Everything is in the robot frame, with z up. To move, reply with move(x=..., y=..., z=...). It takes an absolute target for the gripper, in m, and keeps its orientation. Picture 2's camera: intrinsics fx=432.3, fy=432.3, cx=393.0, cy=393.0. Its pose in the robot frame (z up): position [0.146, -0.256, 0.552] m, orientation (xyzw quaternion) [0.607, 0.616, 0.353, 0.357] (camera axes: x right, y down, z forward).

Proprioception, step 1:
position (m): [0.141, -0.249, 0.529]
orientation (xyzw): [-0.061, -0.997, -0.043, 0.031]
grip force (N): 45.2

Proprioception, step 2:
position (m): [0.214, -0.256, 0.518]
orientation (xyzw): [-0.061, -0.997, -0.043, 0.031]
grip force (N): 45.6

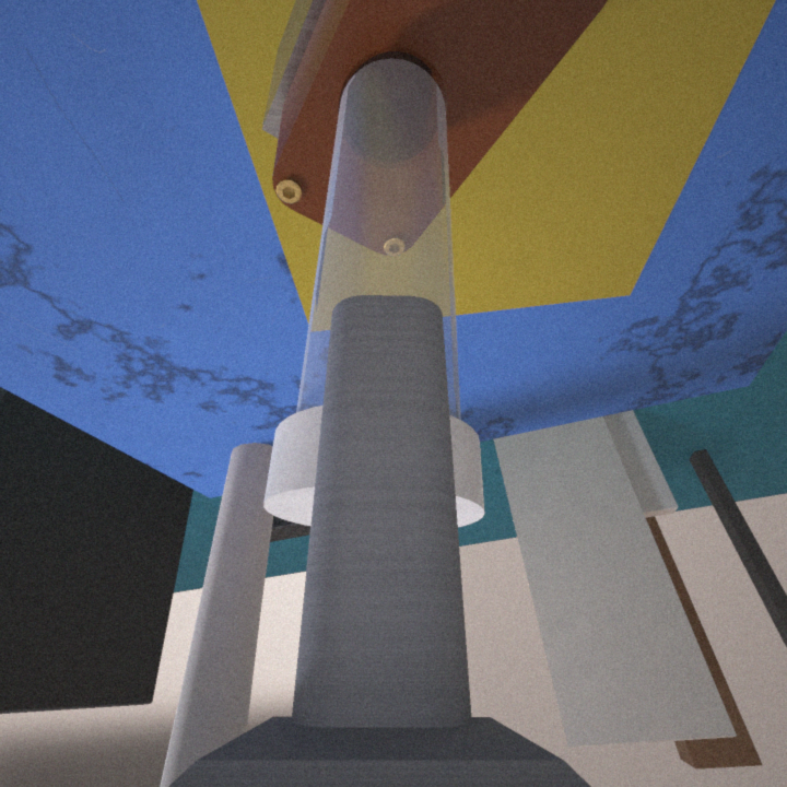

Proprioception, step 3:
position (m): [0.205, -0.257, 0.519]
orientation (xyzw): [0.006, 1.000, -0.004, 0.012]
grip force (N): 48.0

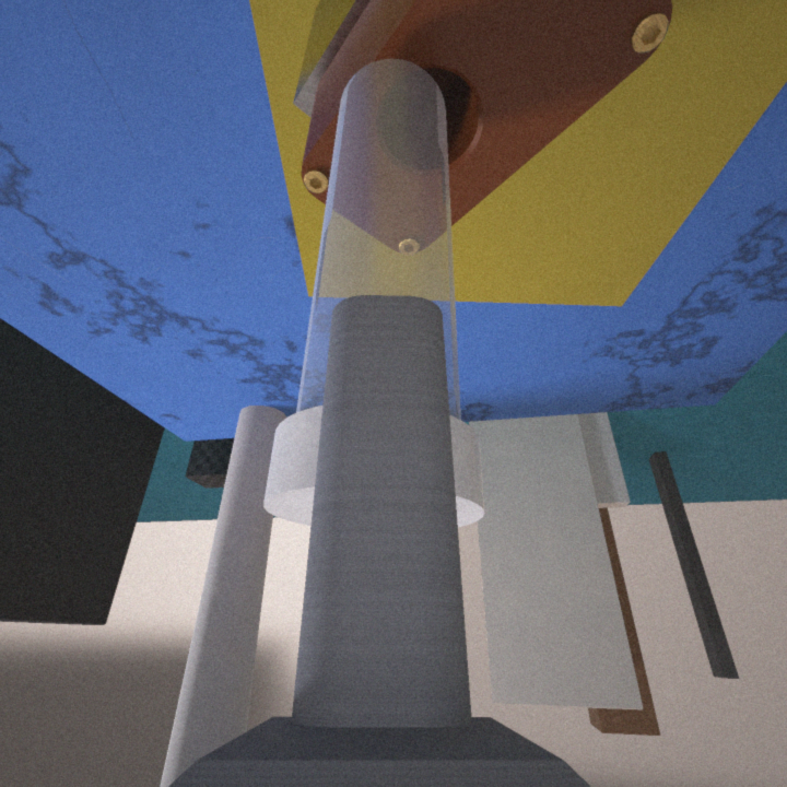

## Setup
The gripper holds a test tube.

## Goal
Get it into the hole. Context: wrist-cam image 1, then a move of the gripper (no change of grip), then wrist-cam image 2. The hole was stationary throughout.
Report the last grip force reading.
48.0 N

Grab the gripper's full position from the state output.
[0.205, -0.257, 0.519]

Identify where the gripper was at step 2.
[0.214, -0.256, 0.518]

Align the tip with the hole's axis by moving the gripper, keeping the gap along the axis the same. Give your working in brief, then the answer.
Now at [0.205, -0.257, 0.519]
Move by [0.007, 0.009, 0.000]
x: 0.205 + 0.007 = 0.212
y: -0.257 + 0.009 = -0.248
z: 0.519 + 0.000 = 0.519
=> move(x=0.212, y=-0.248, z=0.519)
